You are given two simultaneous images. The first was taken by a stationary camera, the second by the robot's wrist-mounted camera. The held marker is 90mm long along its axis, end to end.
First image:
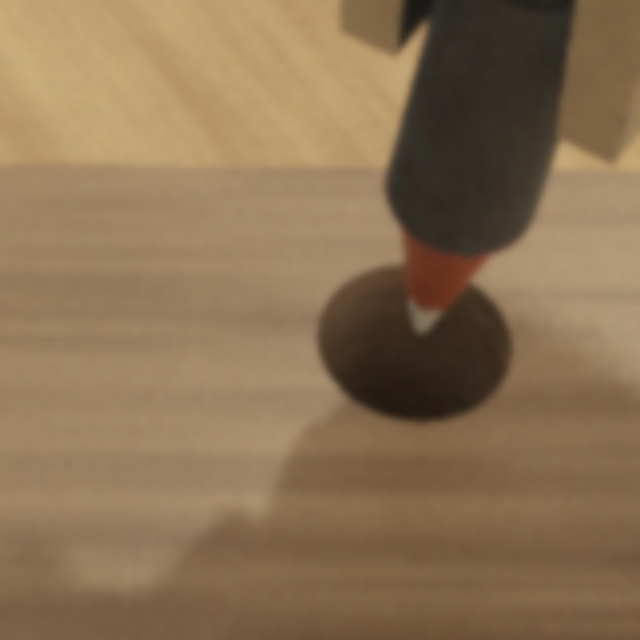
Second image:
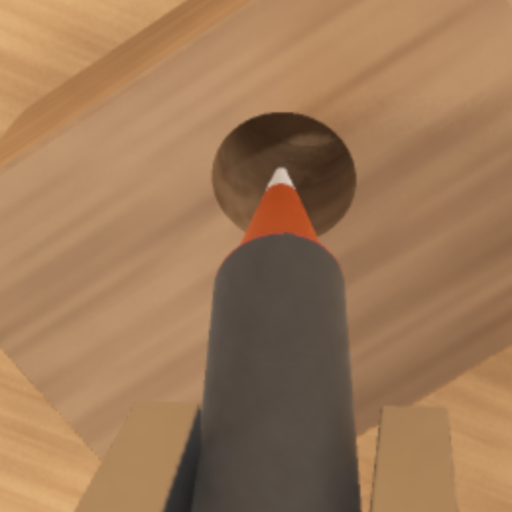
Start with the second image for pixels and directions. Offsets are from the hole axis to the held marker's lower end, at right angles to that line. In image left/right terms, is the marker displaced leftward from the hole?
Yes
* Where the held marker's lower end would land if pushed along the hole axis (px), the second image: (281, 169)
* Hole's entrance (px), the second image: (284, 178)
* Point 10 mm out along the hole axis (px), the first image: (422, 291)
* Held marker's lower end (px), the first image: (420, 325)
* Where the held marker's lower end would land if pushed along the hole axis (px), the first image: (419, 331)
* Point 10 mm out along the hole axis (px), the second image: (276, 208)

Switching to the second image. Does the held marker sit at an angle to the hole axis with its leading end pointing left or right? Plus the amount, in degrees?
7° left

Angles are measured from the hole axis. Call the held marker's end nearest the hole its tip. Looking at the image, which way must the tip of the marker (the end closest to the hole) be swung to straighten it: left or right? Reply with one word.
right
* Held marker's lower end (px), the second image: (280, 172)

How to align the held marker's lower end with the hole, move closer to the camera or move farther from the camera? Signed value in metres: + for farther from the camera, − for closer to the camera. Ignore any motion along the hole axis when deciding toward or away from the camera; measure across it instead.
0.0015

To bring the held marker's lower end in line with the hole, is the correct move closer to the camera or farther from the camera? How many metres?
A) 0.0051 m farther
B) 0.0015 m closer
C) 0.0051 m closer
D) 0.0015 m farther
D

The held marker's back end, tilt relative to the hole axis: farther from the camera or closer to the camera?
Farther

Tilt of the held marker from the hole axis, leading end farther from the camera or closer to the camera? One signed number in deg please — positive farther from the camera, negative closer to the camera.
-2
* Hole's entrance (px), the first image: (414, 342)
